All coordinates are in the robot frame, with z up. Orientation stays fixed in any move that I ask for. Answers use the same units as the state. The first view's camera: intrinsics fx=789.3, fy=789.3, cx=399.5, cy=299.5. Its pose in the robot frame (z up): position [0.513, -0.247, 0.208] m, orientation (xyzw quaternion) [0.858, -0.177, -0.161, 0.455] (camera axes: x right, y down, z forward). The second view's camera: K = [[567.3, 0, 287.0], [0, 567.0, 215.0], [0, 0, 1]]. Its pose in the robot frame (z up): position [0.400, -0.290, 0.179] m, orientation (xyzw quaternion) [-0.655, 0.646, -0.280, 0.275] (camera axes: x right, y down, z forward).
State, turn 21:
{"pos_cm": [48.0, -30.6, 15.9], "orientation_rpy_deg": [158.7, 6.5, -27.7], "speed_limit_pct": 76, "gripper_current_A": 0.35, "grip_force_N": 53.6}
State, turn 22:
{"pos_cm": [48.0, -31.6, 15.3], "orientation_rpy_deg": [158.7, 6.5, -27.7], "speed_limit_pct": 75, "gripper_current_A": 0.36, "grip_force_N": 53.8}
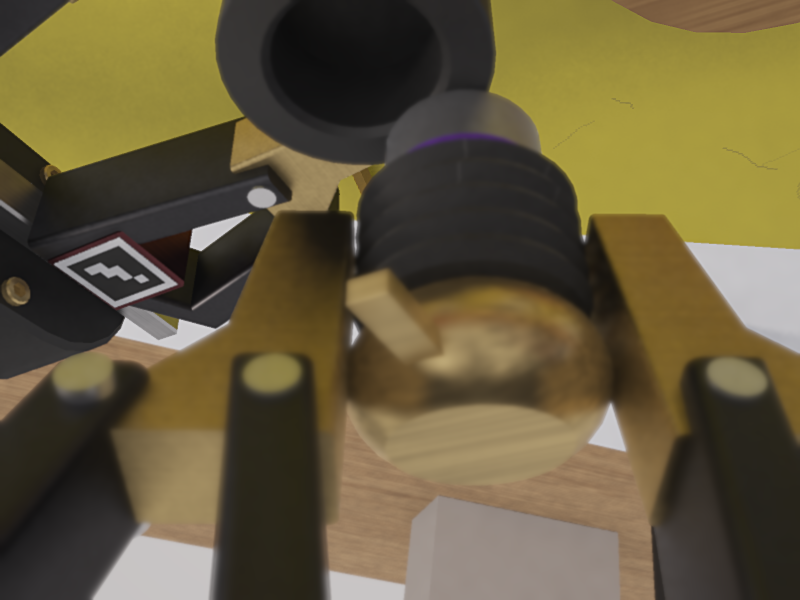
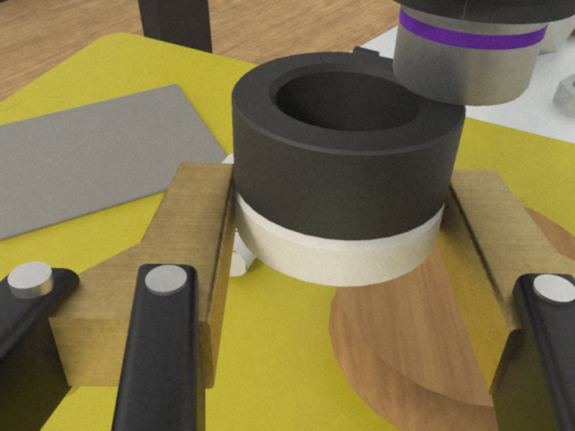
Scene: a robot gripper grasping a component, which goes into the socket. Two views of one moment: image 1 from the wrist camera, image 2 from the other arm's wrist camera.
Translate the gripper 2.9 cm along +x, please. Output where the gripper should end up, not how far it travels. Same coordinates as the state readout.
[50.9, -31.6, 15.3]
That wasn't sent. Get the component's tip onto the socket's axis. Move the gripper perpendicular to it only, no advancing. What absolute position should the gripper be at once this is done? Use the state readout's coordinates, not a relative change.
[47.4, -29.9, 15.4]
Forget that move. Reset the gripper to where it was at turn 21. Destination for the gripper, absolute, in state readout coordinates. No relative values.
[48.0, -30.6, 15.9]
